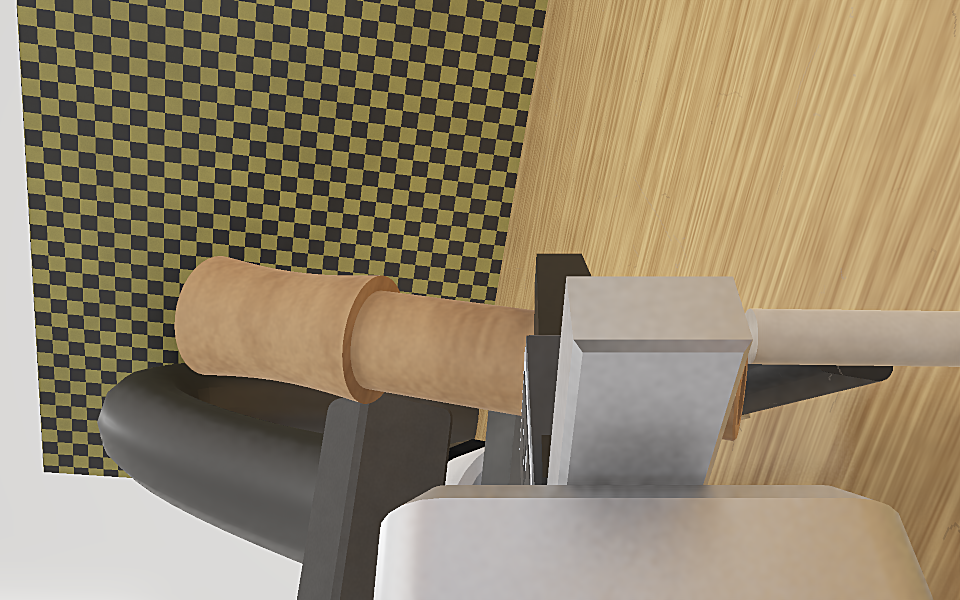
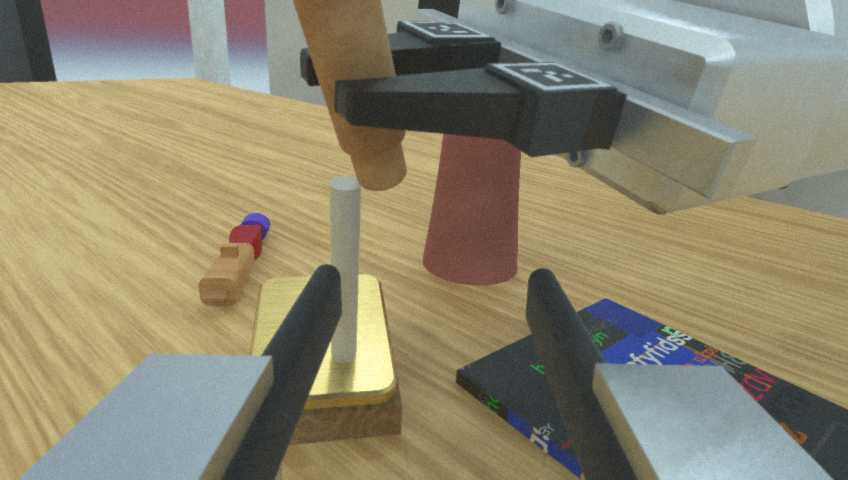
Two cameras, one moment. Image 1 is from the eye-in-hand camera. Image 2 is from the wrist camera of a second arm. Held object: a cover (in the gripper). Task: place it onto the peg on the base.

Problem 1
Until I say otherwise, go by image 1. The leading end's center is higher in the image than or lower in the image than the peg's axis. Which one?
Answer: Lower
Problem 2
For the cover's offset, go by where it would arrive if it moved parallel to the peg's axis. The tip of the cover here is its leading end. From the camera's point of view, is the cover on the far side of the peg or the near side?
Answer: The near side
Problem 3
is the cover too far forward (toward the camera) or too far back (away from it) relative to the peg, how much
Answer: too far forward, 3.5 mm
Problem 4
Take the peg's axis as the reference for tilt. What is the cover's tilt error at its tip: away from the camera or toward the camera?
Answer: The tip is off by 20° toward the camera.
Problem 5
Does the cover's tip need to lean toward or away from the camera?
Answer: It needs to lean away from the camera.
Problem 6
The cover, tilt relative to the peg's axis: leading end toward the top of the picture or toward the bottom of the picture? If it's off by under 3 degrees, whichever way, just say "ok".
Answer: Down
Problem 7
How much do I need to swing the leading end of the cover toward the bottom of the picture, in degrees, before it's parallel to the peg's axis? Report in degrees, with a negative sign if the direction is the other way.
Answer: -7
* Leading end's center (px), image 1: (741, 395)
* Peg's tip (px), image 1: (749, 336)
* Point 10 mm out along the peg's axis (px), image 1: (668, 335)
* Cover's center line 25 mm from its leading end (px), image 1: (541, 364)
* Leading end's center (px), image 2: (382, 174)
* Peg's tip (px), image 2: (345, 183)
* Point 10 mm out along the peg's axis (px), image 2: (345, 139)
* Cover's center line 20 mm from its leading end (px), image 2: (362, 96)
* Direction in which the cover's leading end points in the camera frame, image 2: [0.13, 0.64, 0.76]
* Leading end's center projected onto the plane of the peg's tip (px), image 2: (381, 182)
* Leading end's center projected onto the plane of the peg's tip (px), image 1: (758, 395)
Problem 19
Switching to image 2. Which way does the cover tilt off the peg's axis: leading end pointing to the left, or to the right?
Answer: Right
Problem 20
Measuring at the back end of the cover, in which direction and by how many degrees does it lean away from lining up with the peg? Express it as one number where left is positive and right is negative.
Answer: +14°
